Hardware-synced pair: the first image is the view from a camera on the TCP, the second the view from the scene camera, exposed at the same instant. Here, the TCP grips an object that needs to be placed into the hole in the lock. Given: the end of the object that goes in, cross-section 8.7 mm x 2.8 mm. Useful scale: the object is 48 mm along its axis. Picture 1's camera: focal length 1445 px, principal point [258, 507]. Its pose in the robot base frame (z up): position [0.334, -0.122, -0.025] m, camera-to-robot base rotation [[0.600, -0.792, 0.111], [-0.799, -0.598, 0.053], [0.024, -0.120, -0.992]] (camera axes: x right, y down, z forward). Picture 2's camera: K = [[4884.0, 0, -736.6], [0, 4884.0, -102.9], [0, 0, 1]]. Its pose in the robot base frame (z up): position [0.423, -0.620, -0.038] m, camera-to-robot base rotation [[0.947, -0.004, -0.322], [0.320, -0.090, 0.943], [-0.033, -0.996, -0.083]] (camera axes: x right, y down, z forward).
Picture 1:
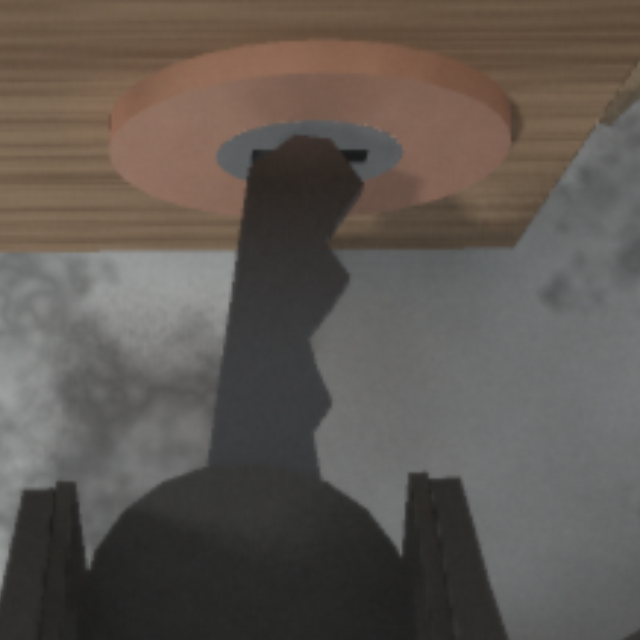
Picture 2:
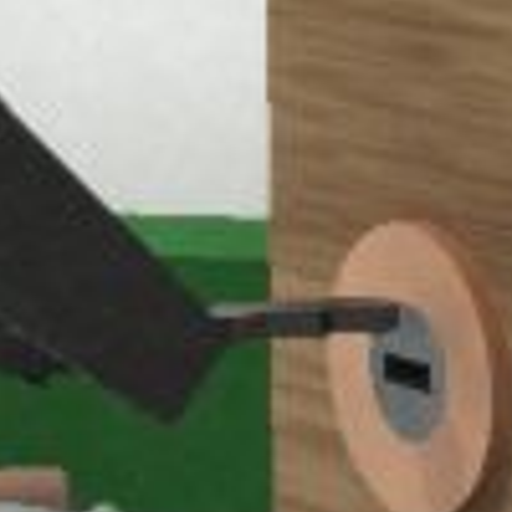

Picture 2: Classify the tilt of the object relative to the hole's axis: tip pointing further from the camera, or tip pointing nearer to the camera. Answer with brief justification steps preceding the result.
Tip at [394, 313]
30 mm back along its center line: [121, 332]
If it were straight, that would be at [140, 338]
The difference has a component of 20.5 px further from the camera
At about 4.68 px/mm, that's 20.5 / 4.68 = 4.4 mm
Its back end leans asin(4.4 / 30) = 8° that way, so its tip points nearer to the camera
Answer: Nearer
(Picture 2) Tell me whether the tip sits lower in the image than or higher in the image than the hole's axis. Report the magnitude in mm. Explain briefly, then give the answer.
Tip at [394, 313], hole at [407, 372]
Gap along the axis ≈ 1.4 mm
Pushed straight in, it lands at [405, 312]
Its miss has a component of 60.3 px toward the top of the picture
Scale that way ≈ 9.59 px/mm
Offset = 60.3 / 9.59 = 6.3 mm
Answer: Higher, 6.3 mm
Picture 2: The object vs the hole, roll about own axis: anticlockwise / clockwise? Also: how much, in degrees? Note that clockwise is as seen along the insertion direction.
Anticlockwise, 1 degree
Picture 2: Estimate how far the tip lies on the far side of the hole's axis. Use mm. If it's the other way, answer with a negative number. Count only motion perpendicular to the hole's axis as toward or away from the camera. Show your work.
Picture 2: tip at [394, 313], hole at [407, 372]
Picture 1: tip at [312, 143], hole at [309, 156]
Let g be the gap along the axis, d the offset away from picture 2's camera, and s the offset downward in picture 2
s ≈ -6.3 mm
In picture 2 it looks 0.6 mm out along the axis: 0.85 g + 0.52 d = 0.6
In picture 1 it looks 0.2 mm across the axis (right is positive): -0.99 d + 0.14 s = 0.2
Solving: g = 1.4 mm, d = -1.1 mm
Answer: -1.1
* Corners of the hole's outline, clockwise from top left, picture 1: [251, 149], [369, 148], [365, 162], [251, 163]
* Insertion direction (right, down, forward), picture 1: [-0.02, -0.99, 0.12]
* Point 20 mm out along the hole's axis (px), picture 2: [240, 390]
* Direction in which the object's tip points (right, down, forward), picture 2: [0.98, -0.05, 0.18]
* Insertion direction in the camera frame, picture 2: [0.94, -0.06, 0.32]
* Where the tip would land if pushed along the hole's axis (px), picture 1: [311, 125]
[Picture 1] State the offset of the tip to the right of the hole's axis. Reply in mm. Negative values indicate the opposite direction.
+0.2
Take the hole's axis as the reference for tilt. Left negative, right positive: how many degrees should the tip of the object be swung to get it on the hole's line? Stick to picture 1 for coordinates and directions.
-9°
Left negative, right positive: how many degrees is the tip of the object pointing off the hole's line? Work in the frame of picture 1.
9°
